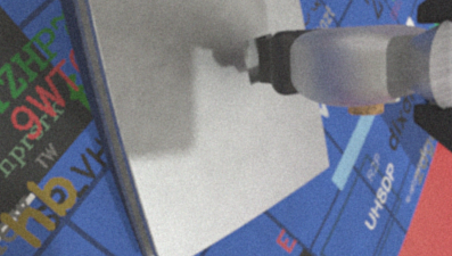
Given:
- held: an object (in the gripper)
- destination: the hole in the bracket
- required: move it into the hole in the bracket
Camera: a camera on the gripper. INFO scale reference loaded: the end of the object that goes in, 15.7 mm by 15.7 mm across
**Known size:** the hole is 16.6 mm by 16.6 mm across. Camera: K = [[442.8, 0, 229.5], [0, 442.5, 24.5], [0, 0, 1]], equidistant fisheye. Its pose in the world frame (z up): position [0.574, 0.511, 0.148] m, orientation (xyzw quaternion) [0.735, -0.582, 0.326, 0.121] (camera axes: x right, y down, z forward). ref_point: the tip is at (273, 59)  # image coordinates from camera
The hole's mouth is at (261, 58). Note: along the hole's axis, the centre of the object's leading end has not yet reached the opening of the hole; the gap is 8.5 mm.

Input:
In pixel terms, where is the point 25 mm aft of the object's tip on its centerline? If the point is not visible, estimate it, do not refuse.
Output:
(325, 61)
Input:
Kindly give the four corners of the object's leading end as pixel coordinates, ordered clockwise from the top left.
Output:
(257, 40), (287, 38), (288, 77), (259, 81)
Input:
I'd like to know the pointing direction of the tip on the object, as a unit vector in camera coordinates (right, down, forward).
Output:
[-0.60, 0.03, 0.80]
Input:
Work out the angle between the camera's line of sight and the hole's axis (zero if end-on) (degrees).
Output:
45°
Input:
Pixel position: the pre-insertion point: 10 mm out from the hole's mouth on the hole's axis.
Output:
(280, 57)
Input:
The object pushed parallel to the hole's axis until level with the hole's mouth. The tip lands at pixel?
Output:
(257, 59)
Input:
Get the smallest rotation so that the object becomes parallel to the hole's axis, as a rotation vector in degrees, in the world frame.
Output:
[3, 4, 1]
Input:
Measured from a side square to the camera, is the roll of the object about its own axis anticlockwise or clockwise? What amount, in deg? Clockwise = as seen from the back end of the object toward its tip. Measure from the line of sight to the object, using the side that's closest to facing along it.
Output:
Anticlockwise, 6°
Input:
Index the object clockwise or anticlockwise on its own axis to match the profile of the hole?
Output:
Anticlockwise
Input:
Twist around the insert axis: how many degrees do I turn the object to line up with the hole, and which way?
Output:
10°, counterclockwise
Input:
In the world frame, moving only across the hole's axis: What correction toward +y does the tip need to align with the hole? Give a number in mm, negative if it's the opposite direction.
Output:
-1.8
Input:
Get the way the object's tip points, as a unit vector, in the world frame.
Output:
[0.18, 0.01, -0.98]
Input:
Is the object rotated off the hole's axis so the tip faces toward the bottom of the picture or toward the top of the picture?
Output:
Up
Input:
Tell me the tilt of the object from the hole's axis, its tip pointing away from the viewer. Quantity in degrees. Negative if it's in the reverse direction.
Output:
4
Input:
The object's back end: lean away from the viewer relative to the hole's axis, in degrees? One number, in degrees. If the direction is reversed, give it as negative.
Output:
-4
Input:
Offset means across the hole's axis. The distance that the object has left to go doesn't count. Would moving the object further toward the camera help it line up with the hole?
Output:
No
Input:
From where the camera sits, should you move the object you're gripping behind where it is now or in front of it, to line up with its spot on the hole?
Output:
Behind
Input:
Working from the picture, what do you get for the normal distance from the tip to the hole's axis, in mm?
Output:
2.1 mm
